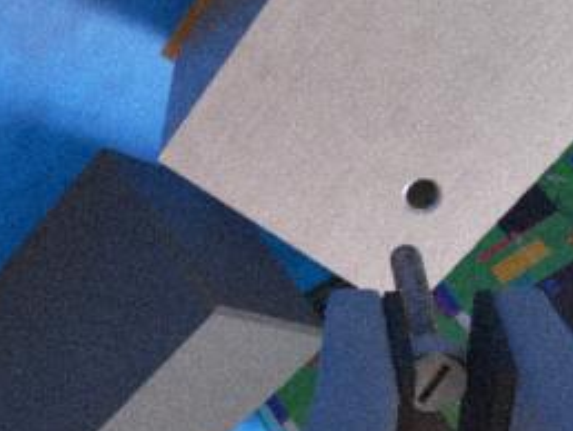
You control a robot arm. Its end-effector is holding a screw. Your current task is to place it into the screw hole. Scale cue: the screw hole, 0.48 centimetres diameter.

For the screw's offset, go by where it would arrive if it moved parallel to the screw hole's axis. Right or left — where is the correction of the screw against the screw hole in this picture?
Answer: Right
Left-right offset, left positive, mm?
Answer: 3.5 mm
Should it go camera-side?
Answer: No.
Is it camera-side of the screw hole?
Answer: Yes.
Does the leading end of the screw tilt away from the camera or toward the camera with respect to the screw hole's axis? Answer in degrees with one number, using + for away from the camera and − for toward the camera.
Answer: 2
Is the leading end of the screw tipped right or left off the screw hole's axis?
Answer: left
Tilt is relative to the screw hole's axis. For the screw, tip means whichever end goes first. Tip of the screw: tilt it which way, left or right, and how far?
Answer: 2° to the right
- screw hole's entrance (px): (422, 196)
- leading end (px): (405, 257)
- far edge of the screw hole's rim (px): (424, 210)
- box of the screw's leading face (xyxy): [389, 243, 421, 271]
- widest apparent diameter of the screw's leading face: 32 px
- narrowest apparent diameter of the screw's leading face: 27 px
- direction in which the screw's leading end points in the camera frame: [-0.01, -0.62, 0.79]
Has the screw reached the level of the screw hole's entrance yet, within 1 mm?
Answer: no
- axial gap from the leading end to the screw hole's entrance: 0.0280 m
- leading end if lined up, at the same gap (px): (442, 303)
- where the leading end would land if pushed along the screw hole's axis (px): (389, 153)
